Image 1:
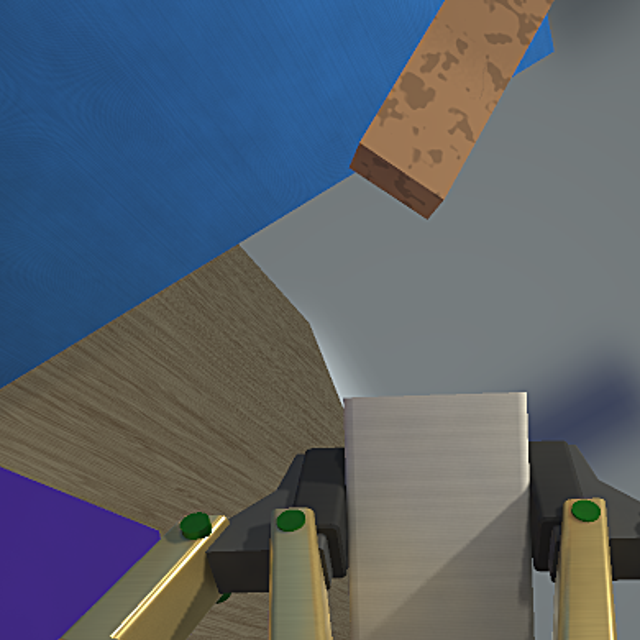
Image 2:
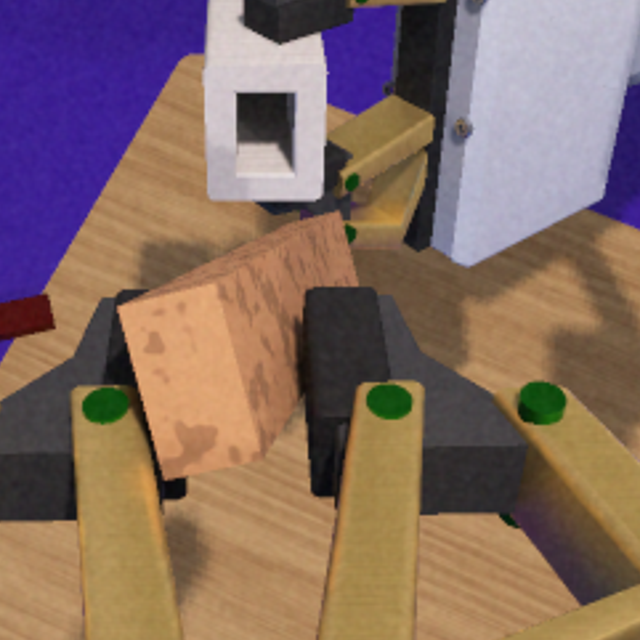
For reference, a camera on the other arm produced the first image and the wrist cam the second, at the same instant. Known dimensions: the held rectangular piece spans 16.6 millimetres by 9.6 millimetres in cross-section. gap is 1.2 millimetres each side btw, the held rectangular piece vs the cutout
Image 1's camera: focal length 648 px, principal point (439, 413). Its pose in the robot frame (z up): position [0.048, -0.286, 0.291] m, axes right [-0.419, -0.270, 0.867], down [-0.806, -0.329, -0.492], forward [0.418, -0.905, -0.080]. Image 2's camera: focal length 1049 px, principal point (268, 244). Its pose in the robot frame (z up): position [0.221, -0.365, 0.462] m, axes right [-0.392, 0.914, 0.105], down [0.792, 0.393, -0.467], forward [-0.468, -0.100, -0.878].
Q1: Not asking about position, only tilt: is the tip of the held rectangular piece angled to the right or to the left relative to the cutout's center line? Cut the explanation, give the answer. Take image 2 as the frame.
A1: Right
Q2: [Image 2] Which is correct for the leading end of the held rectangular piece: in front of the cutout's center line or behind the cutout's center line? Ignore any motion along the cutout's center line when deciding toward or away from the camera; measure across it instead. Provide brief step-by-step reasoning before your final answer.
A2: Image 2: tip at (325, 261), cutout at (265, 135)
Image 1: tip at (395, 183), cutout at (435, 397)
Let g be the gap along the axis, d the offset away from image 2's camera, and s the offset to the right in image 2
s ≈ 9.5 mm
In image 2 it looks 23.1 mm out along the axis: 0.48 g + 0.88 d - 0.04 s = 23.1
In image 1 it looks 37.6 mm out along the axis: 1.0 g + 0.04 s = 37.6
Solving: g = 37.2 mm, d = 6.4 mm
Answer: Behind
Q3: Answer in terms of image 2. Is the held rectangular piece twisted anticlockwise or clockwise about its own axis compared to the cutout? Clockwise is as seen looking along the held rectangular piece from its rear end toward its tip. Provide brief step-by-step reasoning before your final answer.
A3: Across its tip, its midline runs from (314, 216) to (337, 305)
Matched to the cutout, that would run from (327, 215) to (323, 306)
So it's rolled about 17° anticlockwise
Answer: Anticlockwise
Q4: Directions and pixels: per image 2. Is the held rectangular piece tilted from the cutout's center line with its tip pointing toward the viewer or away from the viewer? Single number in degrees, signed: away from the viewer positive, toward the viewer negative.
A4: 30
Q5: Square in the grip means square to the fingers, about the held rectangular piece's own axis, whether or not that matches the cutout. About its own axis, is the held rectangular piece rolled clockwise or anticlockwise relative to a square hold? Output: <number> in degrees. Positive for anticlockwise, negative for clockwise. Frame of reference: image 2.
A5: 14
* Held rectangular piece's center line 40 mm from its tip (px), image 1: (492, 14)
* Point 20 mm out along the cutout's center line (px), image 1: (431, 292)
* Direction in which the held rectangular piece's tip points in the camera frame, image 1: [-0.44, 0.87, -0.22]
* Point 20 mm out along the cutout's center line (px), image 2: (267, 185)
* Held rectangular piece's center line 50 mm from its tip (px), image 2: (277, 304)
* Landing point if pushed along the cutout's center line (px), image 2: (313, 159)
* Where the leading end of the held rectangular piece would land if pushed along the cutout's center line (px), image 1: (402, 396)
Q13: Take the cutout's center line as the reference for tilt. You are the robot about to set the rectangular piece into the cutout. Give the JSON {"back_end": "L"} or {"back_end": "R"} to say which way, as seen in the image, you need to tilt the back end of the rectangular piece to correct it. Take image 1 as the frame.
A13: {"back_end": "L"}
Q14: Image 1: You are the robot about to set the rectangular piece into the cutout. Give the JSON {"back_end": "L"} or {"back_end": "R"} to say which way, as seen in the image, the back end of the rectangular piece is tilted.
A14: {"back_end": "R"}
